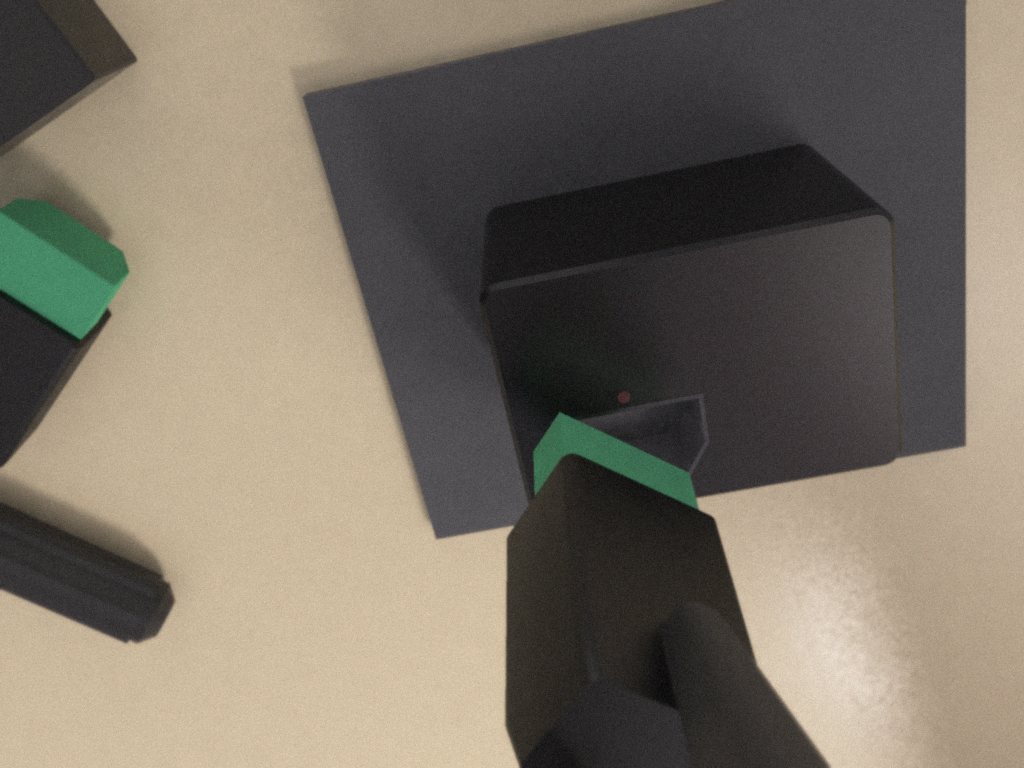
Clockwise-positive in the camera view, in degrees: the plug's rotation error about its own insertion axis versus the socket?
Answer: 40°
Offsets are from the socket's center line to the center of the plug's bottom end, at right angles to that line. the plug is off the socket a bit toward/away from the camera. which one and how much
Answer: toward, 2.2 mm
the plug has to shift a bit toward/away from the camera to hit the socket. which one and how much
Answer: away, 2.2 mm
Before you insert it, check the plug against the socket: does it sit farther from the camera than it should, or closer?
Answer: Closer
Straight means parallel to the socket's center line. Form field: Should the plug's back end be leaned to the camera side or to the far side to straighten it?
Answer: The back end should be leaned 3° to the camera side.
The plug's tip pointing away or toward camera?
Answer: toward
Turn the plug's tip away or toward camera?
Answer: away
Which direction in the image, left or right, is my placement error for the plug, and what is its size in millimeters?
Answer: Left, 5.5 mm
